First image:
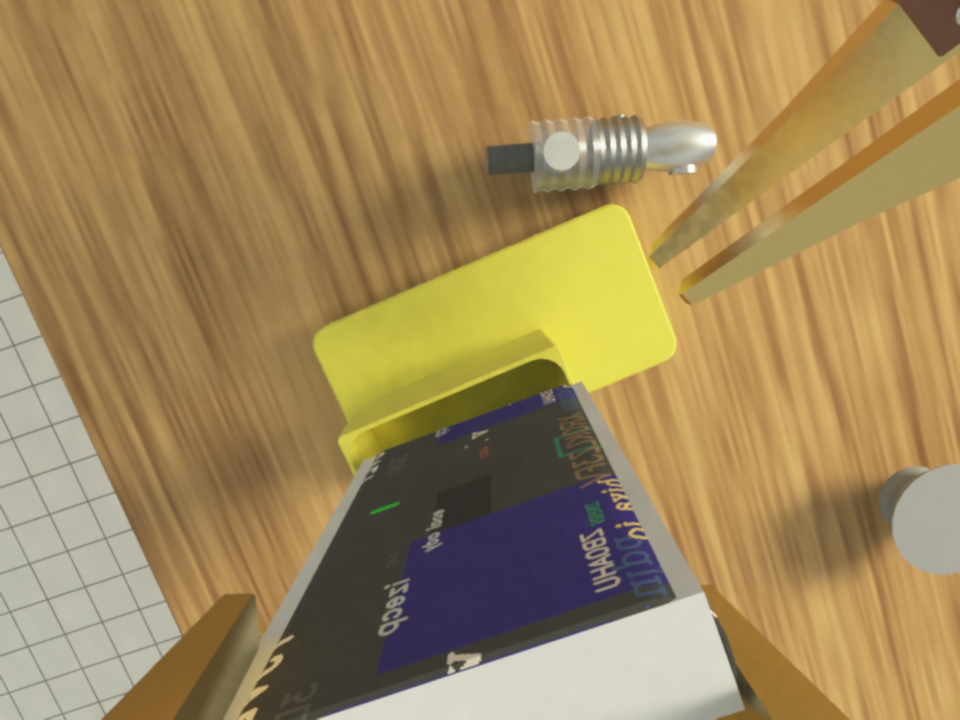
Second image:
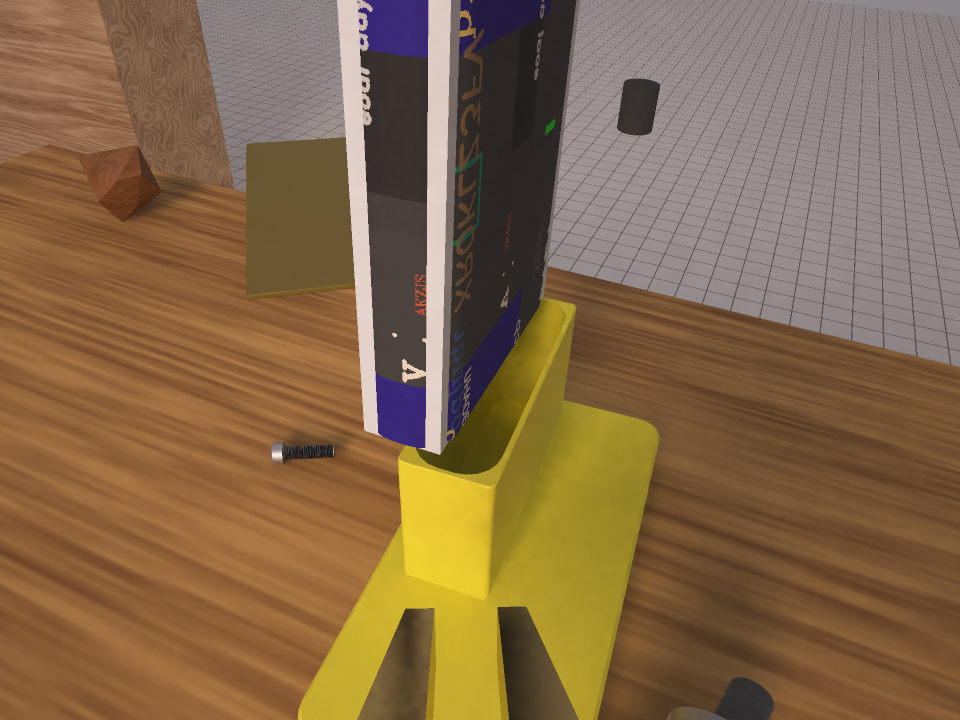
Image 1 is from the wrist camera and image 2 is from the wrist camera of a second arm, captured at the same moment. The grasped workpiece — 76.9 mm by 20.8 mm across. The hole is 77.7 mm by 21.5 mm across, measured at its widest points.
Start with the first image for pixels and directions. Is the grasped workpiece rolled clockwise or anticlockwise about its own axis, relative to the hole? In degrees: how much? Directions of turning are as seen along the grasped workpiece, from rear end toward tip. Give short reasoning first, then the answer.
Across its tip, its midline runs from x=375, y=485 to x=593, y=406
Matched to the hole, that would run from x=377, y=489 to x=592, y=402
So it's rolled about 2° clockwise
Final answer: 2° clockwise
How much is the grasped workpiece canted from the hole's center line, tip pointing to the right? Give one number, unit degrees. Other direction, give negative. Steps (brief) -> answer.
Tip at x=482, y=446
50 mm back along its center line: x=479, y=508
If it were straight, that would be at x=487, y=506
The difference has a component of 8.6 px to the left
At about 3.94 px/mm, that's 8.6 / 3.94 = 2.2 mm
Its rear end leans asin(2.2 / 50) = 3° that way, so its tip points to the right
Final answer: 3
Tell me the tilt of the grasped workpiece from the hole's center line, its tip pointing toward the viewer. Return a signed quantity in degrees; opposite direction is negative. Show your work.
If it were straight, the grasped workpiece would be seen about 18° from end-on
It's seen about 18° from end-on
Its rear end leans 18 - 18 = 0°
Final answer: 0
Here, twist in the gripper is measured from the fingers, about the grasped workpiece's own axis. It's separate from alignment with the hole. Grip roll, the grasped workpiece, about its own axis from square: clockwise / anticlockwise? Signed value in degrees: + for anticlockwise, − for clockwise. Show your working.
Across its tip, its midline runs from x=375, y=485 to x=593, y=406
Square in the fingers, that would run from x=366, y=446 to x=600, y=446
So it's rolled about 21° anticlockwise
Final answer: 21
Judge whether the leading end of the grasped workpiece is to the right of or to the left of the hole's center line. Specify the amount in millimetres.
7.2 mm right
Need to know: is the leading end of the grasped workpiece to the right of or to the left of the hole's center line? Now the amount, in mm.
7.2 mm right
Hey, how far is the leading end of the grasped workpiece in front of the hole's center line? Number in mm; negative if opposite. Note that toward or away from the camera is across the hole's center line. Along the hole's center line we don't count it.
-5.8
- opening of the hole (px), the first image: x=460, y=424
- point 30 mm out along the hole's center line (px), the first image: x=459, y=452
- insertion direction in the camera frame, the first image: [-0.02, -0.18, 0.98]
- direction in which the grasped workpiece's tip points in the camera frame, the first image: [0.02, -0.19, 0.98]
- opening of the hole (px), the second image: x=499, y=371
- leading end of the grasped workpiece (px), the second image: x=466, y=354
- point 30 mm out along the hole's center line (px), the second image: x=505, y=276
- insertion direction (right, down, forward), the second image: [-0.03, 0.78, 0.63]
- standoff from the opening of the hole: 6.8 mm
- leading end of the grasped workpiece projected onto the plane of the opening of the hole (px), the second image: x=465, y=374
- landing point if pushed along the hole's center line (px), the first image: x=482, y=440
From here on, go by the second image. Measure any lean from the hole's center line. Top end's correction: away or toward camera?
toward
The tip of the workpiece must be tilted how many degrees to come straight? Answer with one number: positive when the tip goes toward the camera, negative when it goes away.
-2°
